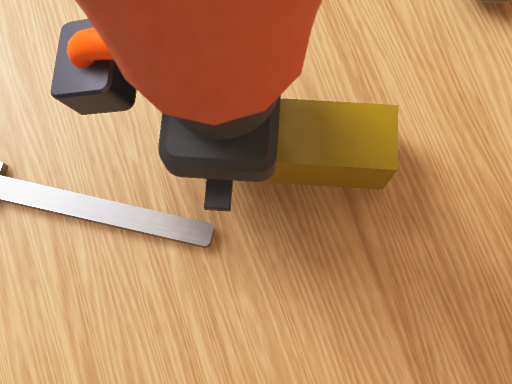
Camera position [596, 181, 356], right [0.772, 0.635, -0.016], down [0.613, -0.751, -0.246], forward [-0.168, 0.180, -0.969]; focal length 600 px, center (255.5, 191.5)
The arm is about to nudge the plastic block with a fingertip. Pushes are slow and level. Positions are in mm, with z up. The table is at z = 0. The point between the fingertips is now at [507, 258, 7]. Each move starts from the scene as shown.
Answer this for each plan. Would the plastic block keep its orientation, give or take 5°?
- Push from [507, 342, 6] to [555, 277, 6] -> No.
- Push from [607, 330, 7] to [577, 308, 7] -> Yes.
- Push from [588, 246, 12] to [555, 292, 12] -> Yes.
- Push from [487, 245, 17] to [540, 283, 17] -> Yes.
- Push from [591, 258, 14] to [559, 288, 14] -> Yes.
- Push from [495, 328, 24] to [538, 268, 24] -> No.
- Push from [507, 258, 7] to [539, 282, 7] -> Yes.
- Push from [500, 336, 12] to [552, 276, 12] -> No.
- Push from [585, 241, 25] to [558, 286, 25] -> Yes.
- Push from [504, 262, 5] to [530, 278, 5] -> Yes.
